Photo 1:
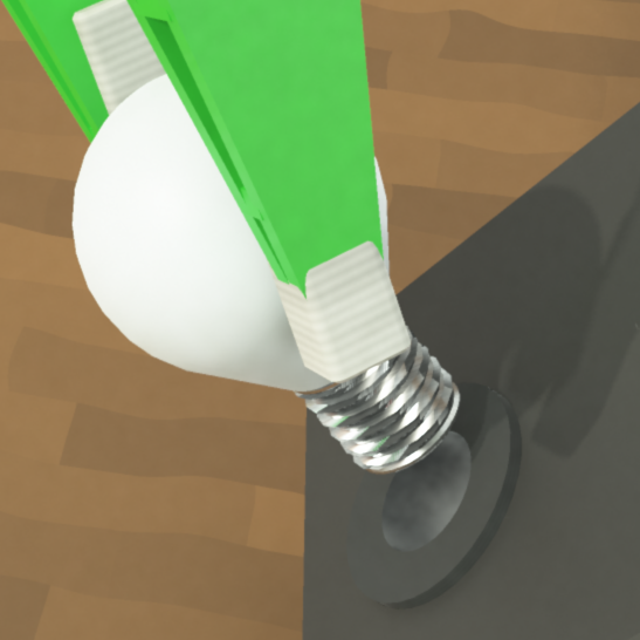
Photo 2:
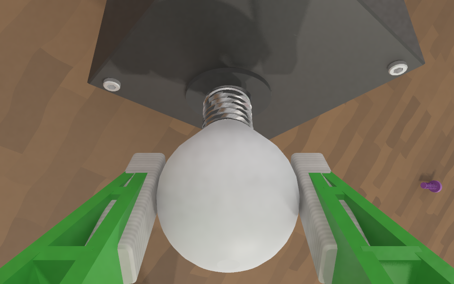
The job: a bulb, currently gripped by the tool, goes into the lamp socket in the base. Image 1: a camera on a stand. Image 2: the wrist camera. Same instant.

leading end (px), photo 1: [411, 428]
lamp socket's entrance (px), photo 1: [425, 490]
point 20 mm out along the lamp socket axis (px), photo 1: [284, 412]
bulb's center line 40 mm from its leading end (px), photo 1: [182, 164]
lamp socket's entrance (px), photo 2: [228, 99]
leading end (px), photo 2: [227, 104]
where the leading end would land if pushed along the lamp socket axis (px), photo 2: [227, 89]
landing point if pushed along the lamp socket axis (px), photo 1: [447, 449]
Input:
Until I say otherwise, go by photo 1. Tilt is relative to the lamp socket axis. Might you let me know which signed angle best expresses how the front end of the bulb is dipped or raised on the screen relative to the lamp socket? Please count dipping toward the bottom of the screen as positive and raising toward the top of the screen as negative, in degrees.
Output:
+16.6°
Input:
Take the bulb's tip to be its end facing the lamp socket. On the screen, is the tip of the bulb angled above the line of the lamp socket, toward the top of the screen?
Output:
No
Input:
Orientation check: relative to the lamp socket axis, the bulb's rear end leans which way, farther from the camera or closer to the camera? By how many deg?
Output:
closer, 0.7°
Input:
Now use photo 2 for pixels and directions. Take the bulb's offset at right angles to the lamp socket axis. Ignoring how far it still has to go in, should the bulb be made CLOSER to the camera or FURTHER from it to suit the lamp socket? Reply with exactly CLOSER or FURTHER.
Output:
FURTHER
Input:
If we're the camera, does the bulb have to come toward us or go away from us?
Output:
away from us
